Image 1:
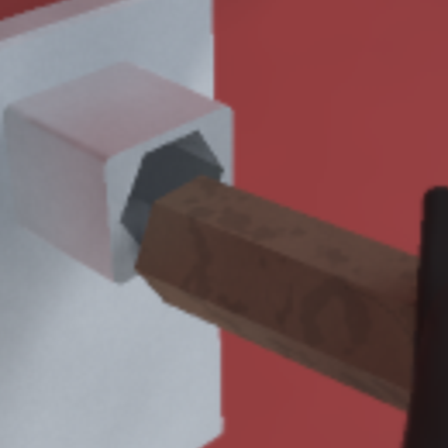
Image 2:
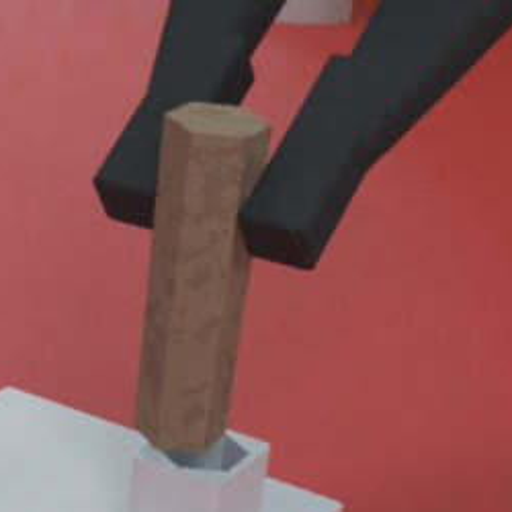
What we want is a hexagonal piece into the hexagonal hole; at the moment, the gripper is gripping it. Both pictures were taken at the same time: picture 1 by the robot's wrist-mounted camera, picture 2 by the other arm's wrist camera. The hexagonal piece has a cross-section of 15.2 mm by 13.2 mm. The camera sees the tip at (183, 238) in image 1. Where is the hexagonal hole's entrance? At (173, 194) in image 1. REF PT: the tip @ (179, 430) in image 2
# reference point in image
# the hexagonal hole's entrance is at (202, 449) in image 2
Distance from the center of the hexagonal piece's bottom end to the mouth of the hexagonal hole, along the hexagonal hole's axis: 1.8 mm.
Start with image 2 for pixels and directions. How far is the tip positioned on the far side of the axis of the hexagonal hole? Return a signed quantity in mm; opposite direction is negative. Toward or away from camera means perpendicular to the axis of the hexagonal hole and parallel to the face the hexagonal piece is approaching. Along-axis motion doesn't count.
3
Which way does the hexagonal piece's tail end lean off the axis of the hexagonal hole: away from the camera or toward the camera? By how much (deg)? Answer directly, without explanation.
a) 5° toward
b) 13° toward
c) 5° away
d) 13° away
a
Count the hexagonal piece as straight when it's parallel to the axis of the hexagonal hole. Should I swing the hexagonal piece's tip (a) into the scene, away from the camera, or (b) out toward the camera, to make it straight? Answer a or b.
b
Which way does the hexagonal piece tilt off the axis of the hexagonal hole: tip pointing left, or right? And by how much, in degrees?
Left, 1°
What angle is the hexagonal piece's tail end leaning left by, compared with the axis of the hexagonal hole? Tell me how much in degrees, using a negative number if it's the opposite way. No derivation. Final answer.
-1
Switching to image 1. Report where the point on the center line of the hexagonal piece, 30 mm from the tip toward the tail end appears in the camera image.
(399, 329)
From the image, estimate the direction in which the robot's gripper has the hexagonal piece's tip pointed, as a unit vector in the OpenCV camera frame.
[-0.82, -0.29, 0.49]
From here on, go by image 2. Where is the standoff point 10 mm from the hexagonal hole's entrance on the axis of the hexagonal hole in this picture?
(208, 394)
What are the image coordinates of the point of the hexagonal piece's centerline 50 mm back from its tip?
(217, 125)
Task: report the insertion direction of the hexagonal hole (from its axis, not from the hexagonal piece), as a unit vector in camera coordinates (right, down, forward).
[-0.07, 0.84, 0.54]
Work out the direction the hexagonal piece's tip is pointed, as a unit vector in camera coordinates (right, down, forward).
[-0.08, 0.79, 0.60]
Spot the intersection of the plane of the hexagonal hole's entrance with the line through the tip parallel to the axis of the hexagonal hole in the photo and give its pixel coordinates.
(178, 439)
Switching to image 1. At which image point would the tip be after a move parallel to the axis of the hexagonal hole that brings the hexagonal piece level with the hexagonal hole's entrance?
(172, 233)
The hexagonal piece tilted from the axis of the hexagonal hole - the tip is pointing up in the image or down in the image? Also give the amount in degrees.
Down, 5°
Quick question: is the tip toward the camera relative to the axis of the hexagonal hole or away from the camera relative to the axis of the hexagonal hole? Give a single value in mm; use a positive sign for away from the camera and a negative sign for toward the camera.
3
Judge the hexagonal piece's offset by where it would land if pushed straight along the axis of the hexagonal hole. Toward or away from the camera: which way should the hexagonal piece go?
Toward the camera
